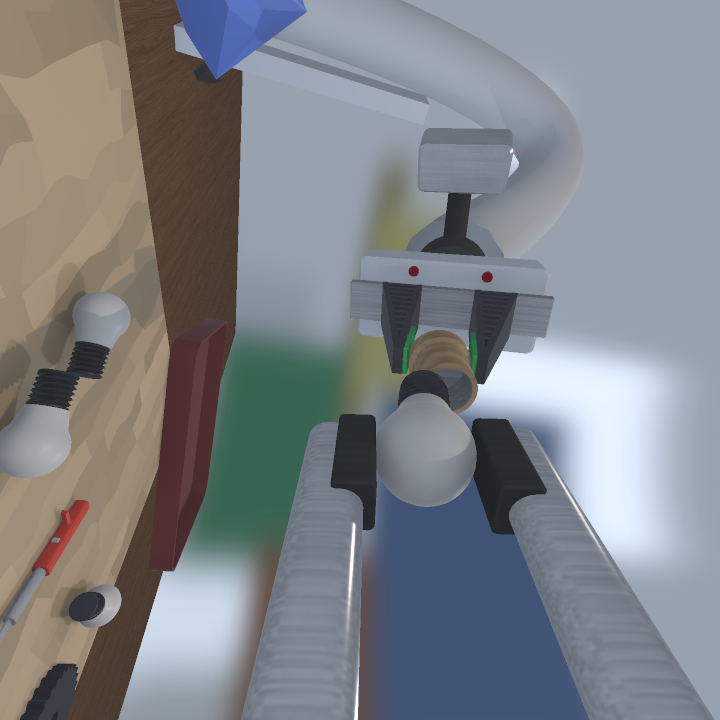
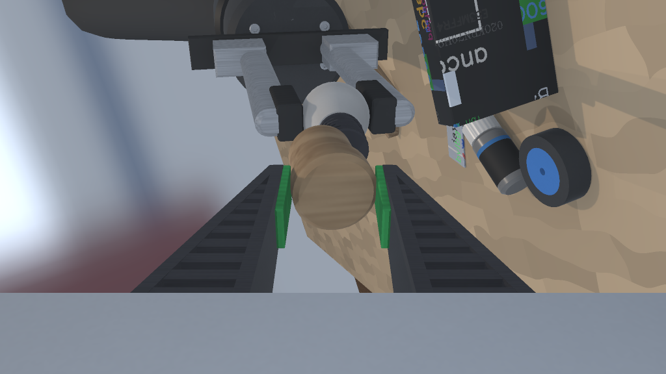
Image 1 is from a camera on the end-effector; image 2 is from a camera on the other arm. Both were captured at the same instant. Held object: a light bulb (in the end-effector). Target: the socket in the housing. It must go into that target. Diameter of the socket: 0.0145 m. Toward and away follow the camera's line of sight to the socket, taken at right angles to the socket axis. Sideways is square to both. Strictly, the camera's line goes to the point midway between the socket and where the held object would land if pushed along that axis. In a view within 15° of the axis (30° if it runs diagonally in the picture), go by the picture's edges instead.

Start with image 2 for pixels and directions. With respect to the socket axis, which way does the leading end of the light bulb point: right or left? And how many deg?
left, 5 degrees

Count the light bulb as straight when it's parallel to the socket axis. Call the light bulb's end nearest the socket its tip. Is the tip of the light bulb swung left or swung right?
It's swung left.
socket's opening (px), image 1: [447, 390]
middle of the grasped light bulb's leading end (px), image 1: [423, 390]
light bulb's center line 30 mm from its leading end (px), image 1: [424, 456]
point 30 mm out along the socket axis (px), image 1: [467, 458]
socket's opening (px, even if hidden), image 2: [320, 155]
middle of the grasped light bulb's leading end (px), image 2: [345, 151]
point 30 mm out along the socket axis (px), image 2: [305, 118]
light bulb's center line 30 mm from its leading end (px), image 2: [334, 115]
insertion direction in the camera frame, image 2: [0.18, 0.44, -0.88]
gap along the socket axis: 0.7 mm
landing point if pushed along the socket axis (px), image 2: [345, 152]
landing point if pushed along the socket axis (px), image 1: [423, 389]

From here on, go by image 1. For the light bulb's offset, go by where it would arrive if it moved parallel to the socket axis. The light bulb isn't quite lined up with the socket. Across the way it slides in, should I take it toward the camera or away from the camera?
away

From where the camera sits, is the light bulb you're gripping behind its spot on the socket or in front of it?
In front
